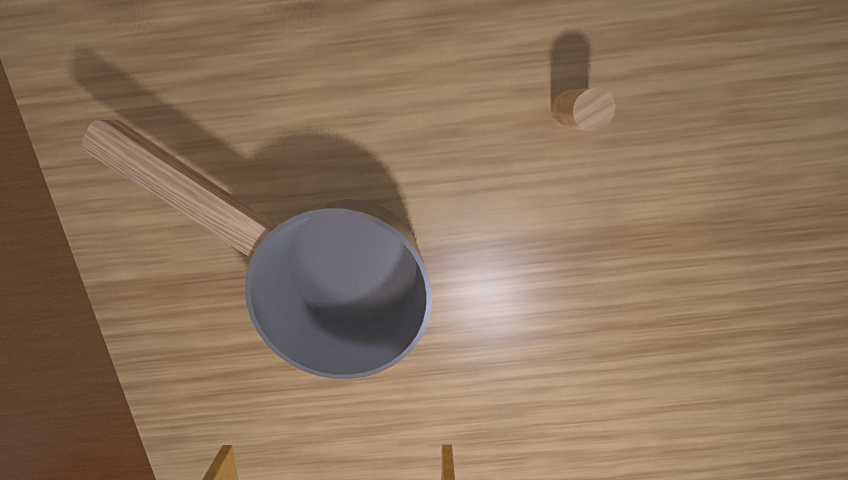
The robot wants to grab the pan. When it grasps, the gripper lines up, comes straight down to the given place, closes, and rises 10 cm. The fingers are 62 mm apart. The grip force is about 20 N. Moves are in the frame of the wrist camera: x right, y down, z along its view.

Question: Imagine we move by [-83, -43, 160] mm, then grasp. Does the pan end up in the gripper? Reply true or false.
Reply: true

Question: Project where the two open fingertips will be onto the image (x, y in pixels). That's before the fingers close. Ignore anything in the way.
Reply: [218, 279] and [309, 280]

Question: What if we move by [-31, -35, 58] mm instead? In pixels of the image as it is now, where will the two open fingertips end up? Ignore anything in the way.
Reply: [223, 321] and [364, 321]

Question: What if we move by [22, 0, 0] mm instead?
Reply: [310, 470] and [512, 470]
